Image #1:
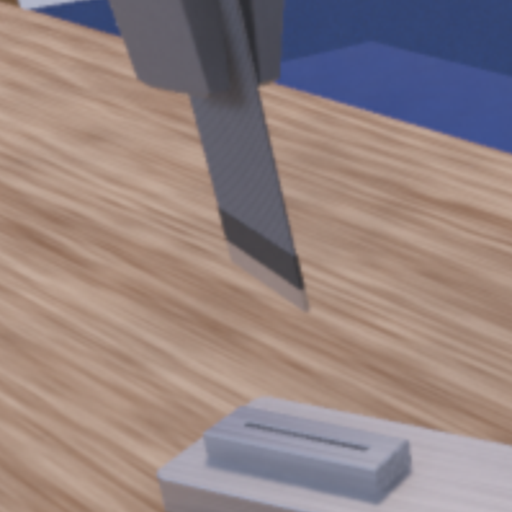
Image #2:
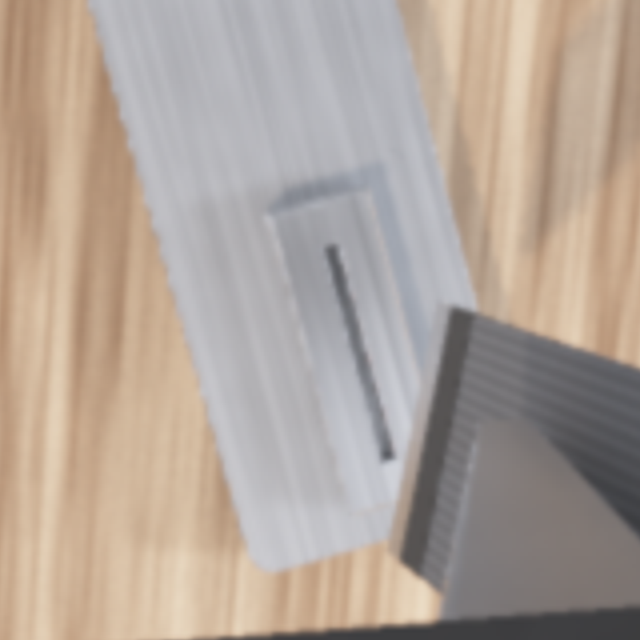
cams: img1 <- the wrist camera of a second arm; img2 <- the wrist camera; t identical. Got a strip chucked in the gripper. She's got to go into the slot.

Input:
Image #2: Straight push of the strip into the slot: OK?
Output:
Not yet. Tilt the strip's back end 6° left, pivoting on its tip. Twist it 27° counterclockwise, as seen from its back end. Shift the strip 1 mm left and 2 mm up in the image. Then push it straight in.

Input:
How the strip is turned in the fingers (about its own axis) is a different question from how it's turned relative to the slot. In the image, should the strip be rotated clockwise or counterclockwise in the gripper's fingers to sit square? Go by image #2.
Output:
counterclockwise

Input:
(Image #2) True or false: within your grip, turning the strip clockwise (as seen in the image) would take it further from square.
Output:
True
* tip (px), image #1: [269, 285]
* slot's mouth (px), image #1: [305, 435]
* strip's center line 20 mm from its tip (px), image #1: [241, 171]
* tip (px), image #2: [416, 427]
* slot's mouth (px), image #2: [360, 355]
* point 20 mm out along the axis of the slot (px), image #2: [394, 388]
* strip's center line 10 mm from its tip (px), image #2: [450, 447]
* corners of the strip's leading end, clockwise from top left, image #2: [437, 301], [446, 303], [395, 551], [386, 550]
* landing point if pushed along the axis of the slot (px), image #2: [365, 375]
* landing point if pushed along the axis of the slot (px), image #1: [293, 432]
